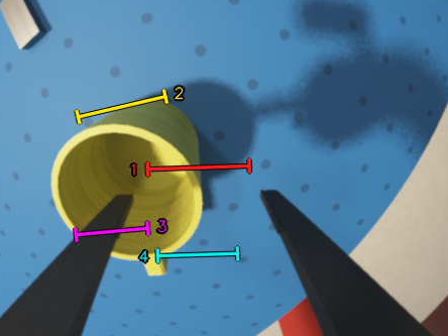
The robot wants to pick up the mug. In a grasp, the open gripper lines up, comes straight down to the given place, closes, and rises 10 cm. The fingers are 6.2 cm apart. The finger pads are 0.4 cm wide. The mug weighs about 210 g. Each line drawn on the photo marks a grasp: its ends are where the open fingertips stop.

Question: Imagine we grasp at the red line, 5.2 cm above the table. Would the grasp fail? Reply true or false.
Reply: false
